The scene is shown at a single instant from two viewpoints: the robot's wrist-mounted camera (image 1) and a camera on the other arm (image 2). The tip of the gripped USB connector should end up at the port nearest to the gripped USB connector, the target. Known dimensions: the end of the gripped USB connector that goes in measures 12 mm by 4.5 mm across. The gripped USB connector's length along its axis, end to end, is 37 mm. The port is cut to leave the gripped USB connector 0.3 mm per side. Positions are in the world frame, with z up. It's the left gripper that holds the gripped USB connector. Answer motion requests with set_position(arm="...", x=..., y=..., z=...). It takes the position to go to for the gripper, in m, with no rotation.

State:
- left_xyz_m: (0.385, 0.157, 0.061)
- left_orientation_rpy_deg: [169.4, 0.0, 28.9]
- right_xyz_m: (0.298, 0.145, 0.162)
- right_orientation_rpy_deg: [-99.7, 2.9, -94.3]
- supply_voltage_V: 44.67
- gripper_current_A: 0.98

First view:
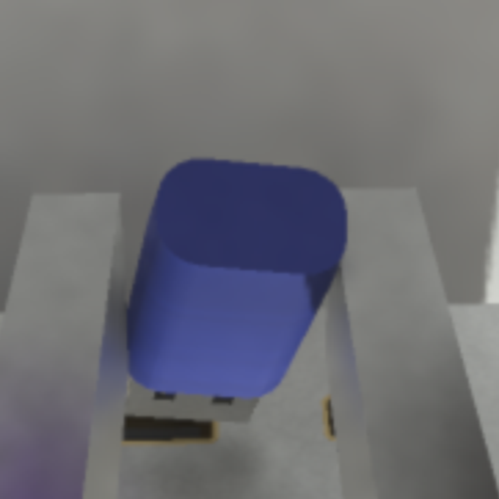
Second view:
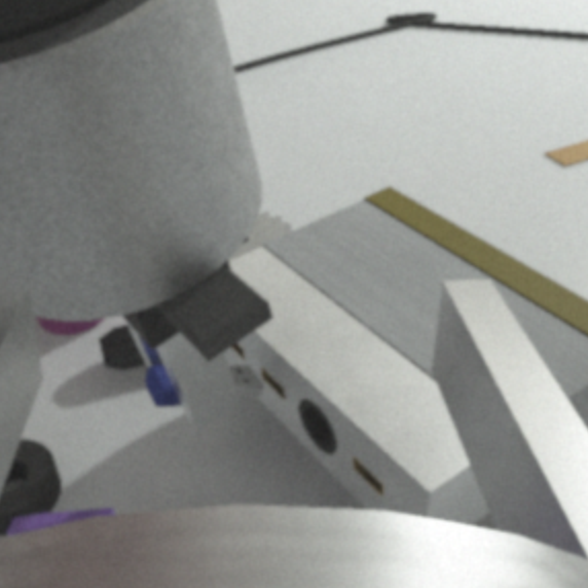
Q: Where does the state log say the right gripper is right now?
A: (0.298, 0.145, 0.162)

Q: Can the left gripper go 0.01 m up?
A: set_position(arm="left", x=0.385, y=0.157, z=0.071)
